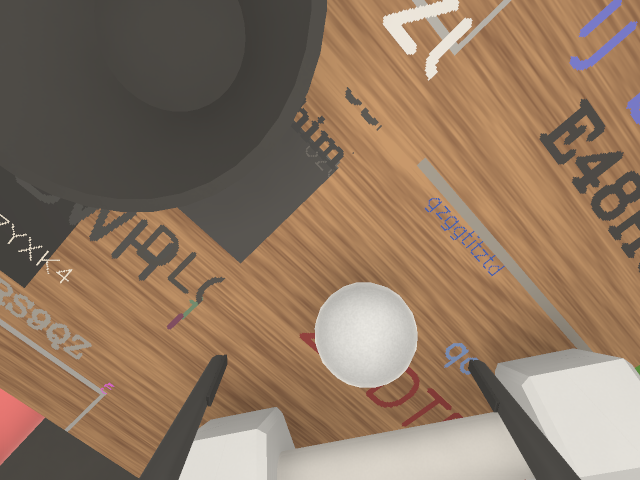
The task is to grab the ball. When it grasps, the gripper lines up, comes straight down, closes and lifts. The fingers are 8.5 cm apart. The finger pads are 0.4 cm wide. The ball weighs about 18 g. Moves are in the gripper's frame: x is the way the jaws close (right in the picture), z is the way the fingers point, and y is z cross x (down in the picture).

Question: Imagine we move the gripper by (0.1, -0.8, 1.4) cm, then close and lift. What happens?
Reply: It's held firmly, and lifts cleanly.

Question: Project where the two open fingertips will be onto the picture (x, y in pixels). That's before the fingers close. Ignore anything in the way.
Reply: (237, 317) and (460, 322)

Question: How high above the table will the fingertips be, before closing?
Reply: 1.8 cm

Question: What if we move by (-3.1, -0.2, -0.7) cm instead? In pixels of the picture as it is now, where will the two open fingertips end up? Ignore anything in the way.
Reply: (127, 366) and (384, 371)

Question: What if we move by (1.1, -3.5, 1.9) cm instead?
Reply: (264, 247) and (493, 251)
